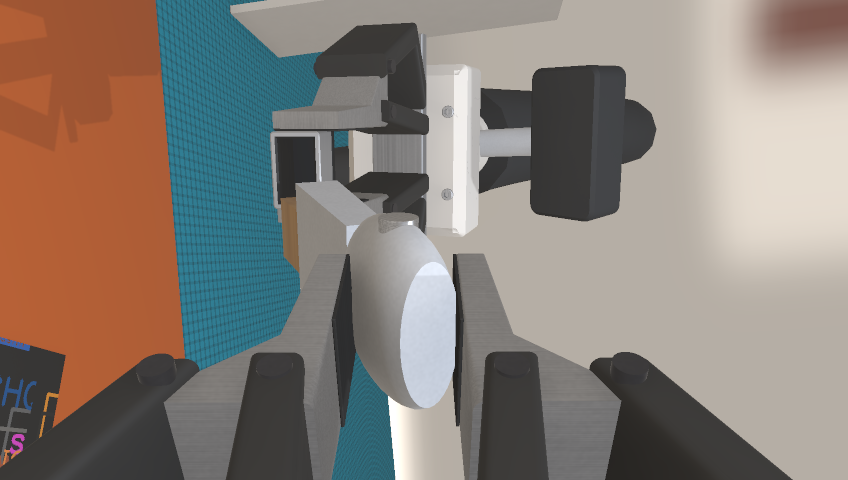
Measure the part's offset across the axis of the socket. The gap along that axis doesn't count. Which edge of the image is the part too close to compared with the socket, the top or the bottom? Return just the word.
bottom
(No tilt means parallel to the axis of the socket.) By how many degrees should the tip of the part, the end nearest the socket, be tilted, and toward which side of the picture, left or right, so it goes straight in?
26° to the right
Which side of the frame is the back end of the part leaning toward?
Right
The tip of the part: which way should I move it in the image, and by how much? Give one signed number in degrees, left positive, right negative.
-26°
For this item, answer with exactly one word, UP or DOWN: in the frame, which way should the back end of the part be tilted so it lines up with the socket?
UP
